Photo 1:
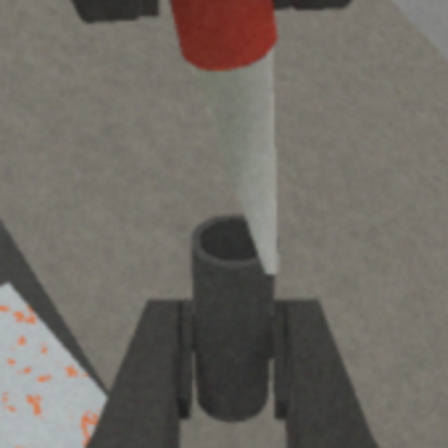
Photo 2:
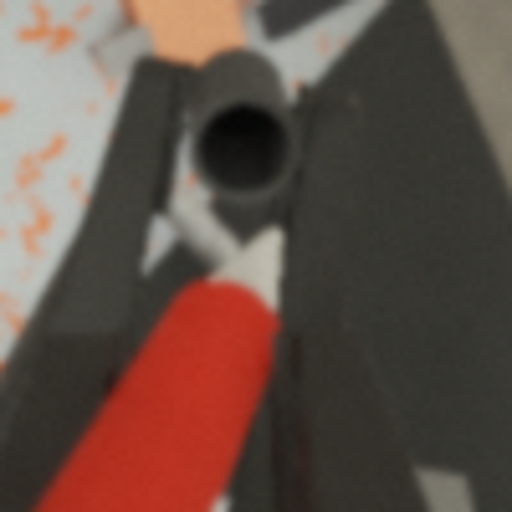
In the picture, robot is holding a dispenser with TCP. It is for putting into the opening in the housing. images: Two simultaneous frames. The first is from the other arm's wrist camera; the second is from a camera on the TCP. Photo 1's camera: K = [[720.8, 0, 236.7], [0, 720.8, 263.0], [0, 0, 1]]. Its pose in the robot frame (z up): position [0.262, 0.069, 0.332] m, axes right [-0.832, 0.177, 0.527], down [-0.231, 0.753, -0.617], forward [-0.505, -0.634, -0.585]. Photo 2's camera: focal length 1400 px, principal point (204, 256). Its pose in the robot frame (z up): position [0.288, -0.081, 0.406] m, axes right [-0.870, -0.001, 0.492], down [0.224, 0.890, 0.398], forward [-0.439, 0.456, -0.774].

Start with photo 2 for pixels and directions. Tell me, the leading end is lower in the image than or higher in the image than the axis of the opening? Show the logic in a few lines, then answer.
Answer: Leading end at (272, 236), opening at (243, 148)
Gap along the axis ≈ 1.9 mm
Pushed straight in, it lands at (272, 232)
Its miss has a component of 84.2 px toward the bottom of the picture
Scale that way ≈ 7.49 px/mm
Offset = 84.2 / 7.49 = 11.2 mm
=> lower
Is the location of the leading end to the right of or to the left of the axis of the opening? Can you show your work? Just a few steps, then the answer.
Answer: Leading end at (272, 236), opening at (243, 148)
Gap along the axis ≈ 1.9 mm
Pushed straight in, it lands at (272, 232)
Its miss has a component of 29.4 px to the right
Scale that way ≈ 7.71 px/mm
Offset = 29.4 / 7.71 = 3.8 mm
=> right
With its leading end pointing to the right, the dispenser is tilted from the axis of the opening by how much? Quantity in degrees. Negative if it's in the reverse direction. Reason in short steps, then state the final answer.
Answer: Leading end at (272, 236)
50 mm back along its center line: (200, 376)
If it were straight, that would be at (295, 380)
The difference has a component of 95.2 px to the left
At about 10.45 px/mm, that's 95.2 / 10.45 = 9.1 mm
Its tail end leans asin(9.1 / 50) = 10° that way, so its leading end points to the right
=> 10
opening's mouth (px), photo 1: (234, 239)
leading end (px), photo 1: (271, 270)
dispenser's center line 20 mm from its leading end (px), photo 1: (251, 163)
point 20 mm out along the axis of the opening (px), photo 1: (235, 134)
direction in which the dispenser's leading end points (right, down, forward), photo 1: [0.17, 0.74, 0.65]
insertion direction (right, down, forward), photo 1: [-0.01, 0.78, 0.63]
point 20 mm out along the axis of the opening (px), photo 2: (247, 185)
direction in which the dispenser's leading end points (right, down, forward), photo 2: [0.19, -0.28, 0.94]
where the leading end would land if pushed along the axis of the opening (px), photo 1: (270, 279)
